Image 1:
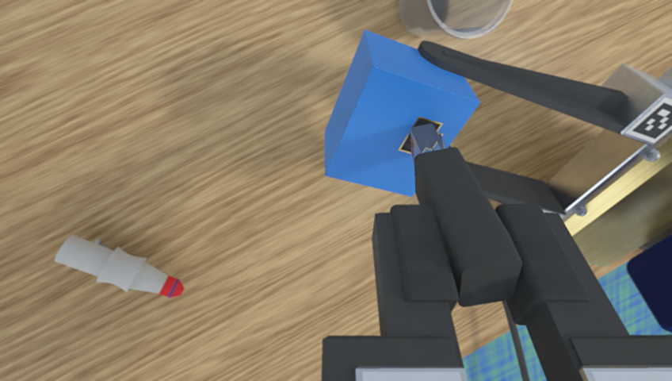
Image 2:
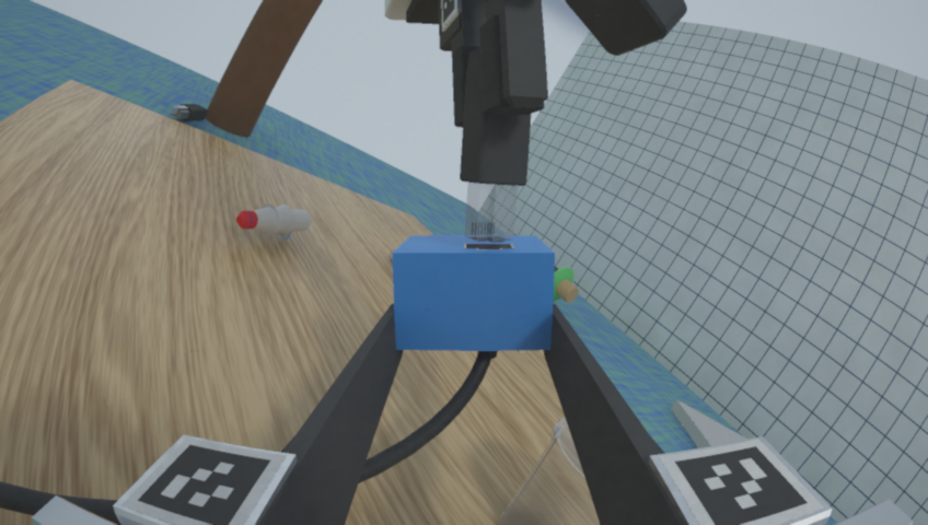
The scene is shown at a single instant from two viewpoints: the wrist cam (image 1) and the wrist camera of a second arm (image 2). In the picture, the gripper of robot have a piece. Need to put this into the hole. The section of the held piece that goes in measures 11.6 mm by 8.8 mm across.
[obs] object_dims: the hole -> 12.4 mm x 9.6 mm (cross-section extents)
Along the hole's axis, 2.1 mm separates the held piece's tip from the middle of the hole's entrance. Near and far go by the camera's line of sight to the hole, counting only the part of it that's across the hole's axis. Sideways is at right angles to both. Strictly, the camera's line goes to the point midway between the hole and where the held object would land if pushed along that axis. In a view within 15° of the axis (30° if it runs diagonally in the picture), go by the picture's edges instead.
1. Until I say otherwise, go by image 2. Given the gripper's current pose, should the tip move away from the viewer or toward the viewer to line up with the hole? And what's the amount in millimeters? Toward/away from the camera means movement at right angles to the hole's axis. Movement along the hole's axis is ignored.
0.0 mm
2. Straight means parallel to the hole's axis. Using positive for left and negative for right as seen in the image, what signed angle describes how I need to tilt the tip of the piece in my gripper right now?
-4°
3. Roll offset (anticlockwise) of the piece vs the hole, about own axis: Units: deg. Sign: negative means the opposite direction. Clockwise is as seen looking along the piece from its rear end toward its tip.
30
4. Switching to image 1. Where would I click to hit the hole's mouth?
(419, 137)
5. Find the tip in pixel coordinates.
(421, 141)
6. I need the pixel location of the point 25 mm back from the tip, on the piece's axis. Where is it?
(447, 196)
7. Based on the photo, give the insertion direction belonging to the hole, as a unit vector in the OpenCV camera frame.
[-0.03, -0.70, 0.71]
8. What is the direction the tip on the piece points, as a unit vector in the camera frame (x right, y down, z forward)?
[-0.07, -0.66, 0.74]
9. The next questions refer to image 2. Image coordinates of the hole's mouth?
(488, 246)
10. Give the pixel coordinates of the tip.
(488, 238)
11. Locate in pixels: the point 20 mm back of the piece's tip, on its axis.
(494, 164)
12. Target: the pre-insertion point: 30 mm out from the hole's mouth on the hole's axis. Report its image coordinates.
(489, 135)
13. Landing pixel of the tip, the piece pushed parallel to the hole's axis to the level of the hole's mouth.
(488, 246)
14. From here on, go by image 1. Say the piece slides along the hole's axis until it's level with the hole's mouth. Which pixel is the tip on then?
(419, 137)
